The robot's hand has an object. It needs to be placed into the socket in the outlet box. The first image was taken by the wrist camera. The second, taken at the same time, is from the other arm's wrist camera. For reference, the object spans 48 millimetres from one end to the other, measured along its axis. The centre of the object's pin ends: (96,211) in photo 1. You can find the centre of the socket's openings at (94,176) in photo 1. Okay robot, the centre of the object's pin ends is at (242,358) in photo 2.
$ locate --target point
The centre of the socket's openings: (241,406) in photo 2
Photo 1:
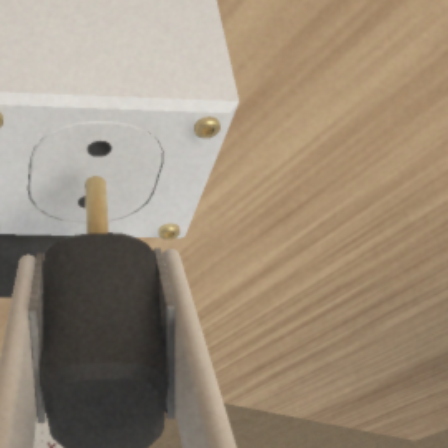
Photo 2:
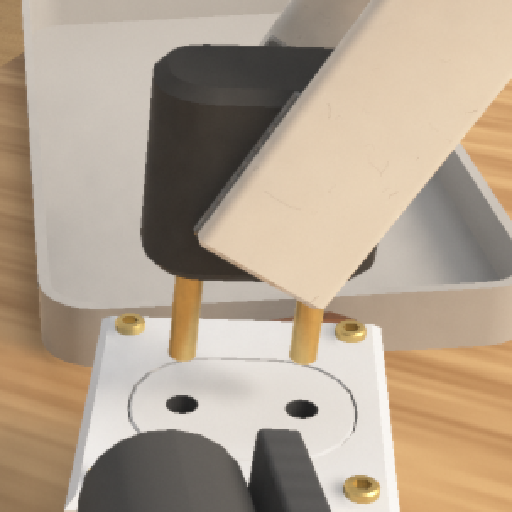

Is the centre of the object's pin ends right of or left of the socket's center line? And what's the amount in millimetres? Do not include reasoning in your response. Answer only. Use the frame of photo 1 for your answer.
Right, 0.1 mm
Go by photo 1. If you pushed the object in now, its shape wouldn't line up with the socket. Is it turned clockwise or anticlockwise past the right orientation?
It's turned anticlockwise past it.
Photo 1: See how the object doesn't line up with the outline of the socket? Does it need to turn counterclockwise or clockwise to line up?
clockwise
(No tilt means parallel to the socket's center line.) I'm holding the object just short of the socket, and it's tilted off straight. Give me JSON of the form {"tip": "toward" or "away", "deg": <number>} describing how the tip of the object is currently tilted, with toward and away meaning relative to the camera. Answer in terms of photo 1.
{"tip": "away", "deg": 5}
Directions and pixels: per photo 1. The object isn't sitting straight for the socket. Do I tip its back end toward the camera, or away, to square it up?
Away
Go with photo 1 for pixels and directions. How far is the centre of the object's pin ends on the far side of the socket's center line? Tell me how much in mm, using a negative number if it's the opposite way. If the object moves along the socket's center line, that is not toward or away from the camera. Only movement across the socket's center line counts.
+0.1
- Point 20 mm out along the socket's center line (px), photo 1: (99,252)
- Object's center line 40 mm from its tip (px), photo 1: (104,379)
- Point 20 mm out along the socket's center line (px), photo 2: (244,299)
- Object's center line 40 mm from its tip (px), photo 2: (271,120)
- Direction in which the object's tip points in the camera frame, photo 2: [-0.03, 0.86, 0.50]
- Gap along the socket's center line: 9.4 mm
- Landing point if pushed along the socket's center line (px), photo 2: (240,407)
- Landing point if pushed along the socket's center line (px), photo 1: (94,177)
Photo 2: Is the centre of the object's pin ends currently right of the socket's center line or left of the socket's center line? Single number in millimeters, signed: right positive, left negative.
-0.1
